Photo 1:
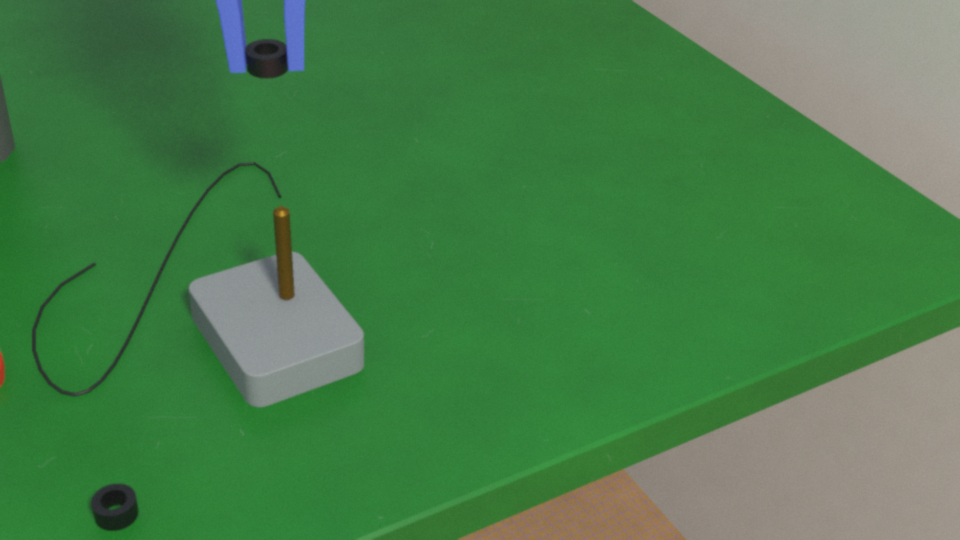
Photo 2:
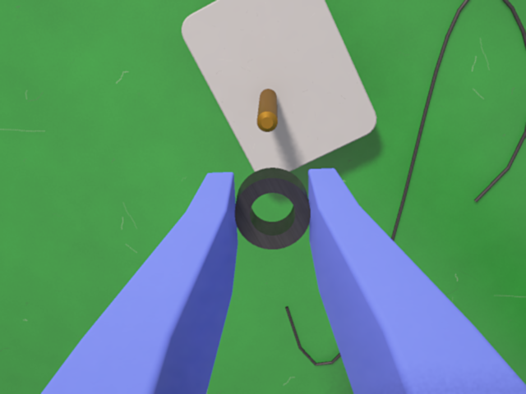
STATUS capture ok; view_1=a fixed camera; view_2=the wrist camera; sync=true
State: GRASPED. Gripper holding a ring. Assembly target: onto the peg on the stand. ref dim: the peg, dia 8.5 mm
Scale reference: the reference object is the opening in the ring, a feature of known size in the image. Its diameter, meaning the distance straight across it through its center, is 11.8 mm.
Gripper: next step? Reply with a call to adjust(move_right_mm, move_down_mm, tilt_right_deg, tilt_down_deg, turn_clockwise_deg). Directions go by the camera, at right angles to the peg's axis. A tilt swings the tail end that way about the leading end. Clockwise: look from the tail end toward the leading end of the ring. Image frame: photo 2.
adjust(-2.1, -4.9, -1, 2, 0)

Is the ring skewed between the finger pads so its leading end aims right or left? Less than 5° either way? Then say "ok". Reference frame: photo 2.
ok

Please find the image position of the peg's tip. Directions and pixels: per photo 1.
[281, 208]

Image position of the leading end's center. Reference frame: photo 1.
[267, 68]

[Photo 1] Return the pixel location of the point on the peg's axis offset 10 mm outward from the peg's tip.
[279, 192]

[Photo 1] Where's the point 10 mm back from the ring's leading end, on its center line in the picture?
[266, 49]

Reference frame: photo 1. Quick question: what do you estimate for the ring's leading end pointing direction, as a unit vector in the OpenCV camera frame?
[-0.03, 0.78, 0.63]

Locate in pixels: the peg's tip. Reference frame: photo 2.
[267, 122]

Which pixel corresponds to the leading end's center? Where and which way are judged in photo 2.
[272, 201]

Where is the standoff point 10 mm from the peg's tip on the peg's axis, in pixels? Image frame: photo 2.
[266, 128]

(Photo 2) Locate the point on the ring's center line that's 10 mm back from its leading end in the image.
[272, 213]

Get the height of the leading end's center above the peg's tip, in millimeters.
77.8

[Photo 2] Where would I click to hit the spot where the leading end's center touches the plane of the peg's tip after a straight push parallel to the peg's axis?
[272, 135]

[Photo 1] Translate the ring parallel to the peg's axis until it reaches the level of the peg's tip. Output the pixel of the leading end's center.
[277, 203]

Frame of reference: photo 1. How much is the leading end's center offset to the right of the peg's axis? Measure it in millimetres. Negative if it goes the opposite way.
-1.7
